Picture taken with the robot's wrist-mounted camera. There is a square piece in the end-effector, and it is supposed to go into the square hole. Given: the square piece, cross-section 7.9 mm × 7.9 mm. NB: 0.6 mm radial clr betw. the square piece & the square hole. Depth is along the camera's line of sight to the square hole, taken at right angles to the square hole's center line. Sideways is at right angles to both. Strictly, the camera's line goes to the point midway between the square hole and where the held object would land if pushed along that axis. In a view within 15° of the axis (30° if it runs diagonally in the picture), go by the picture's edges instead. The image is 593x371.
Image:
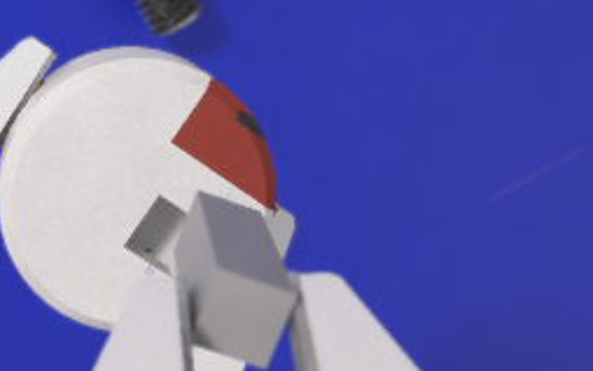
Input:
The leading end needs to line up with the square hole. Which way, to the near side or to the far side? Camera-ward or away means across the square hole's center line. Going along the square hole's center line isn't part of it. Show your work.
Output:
Leading end at (216, 231), square hole at (166, 237)
Gap along the axis ≈ 28.6 mm
Pushed straight in, it lands at (179, 179)
Its miss has a component of 42.3 px to the near side
Scale that way ≈ 6.77 px/mm
Offset = 42.3 / 6.77 = 6.2 mm
Final answer: Far side
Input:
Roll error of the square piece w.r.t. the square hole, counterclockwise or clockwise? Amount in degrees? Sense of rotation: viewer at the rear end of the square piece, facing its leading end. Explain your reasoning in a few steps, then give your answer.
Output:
Across its leading end, its midline runs from (185, 220) to (248, 242)
Matched to the square hole, that would run from (189, 212) to (243, 249)
So it's rolled about 15° counterclockwise
Final answer: 15 degrees counterclockwise
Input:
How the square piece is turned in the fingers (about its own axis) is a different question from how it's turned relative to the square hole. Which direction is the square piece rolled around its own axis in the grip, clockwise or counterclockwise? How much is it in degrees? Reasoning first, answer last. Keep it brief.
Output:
Across its leading end, its midline runs from (185, 220) to (248, 242)
Square in the fingers, that would run from (183, 232) to (250, 230)
So it's rolled about 21° clockwise
Final answer: 21 degrees clockwise
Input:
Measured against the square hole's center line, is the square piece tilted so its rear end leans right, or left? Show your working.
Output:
Leading end at (216, 231)
20 mm back along its center line: (232, 285)
If it were straight, that would be at (252, 282)
The difference has a component of 19.3 px left
At about 9.92 px/mm, that's 19.3 / 9.92 = 1.9 mm
Its rear end leans asin(1.9 / 20) = 5° that way, so its leading end points right
Final answer: Left
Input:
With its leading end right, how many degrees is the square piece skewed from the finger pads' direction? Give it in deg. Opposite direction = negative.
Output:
0
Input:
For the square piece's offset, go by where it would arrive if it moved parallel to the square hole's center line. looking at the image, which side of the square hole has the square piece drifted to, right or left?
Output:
right
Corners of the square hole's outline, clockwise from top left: (159, 194), (210, 228), (173, 279), (123, 246)
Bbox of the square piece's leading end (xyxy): [173, 189, 260, 272]
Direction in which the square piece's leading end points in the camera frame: [0.01, -0.38, 0.93]
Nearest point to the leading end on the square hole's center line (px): (200, 299)
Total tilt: 6 degrees
